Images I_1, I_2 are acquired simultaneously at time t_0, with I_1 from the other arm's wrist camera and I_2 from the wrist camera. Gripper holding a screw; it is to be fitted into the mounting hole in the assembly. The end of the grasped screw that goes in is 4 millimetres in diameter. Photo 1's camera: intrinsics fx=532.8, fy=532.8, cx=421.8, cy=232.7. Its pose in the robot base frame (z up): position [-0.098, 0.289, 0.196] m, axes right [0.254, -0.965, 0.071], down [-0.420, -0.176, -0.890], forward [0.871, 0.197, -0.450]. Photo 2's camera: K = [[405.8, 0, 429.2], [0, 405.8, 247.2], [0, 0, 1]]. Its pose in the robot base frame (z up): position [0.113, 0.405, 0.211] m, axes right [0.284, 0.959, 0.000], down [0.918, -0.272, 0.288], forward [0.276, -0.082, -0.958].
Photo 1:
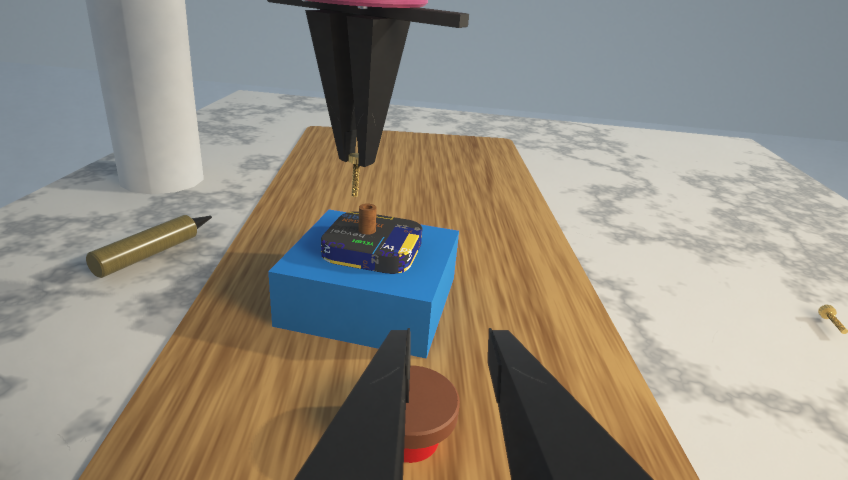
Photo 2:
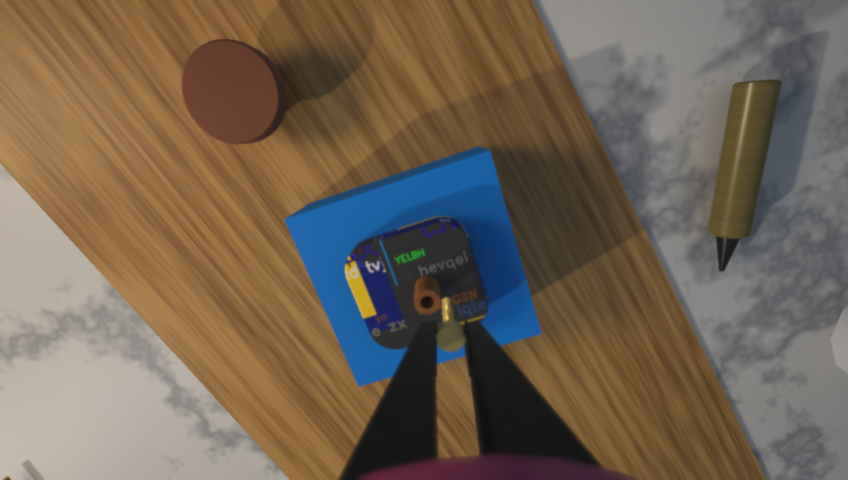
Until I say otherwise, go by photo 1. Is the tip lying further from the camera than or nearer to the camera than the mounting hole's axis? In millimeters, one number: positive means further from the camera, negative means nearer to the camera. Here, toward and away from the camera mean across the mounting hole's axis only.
2.0

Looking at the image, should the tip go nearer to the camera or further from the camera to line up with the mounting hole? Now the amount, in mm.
2.0 mm nearer

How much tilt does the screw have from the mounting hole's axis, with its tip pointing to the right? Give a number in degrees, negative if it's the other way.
-2

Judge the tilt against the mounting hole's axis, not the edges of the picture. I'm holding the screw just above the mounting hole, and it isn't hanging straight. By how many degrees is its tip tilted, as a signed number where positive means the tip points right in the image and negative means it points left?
-2°

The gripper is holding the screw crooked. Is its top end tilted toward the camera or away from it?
away

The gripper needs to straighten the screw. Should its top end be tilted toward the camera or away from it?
toward
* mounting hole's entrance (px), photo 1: (367, 207)
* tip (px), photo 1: (354, 195)
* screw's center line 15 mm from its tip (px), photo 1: (356, 171)
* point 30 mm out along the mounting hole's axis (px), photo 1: (369, 159)
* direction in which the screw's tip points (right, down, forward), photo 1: [-0.10, 0.91, 0.39]
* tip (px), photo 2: (446, 302)
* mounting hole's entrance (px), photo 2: (427, 302)
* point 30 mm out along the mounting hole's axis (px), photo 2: (426, 341)
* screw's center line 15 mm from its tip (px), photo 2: (449, 323)
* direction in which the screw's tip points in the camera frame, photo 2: [-0.01, -0.35, 0.94]
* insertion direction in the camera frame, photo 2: [0.00, -0.29, 0.96]
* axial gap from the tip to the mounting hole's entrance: 6.1 mm
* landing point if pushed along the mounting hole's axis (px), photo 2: (446, 295)
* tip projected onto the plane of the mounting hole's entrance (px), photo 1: (354, 205)
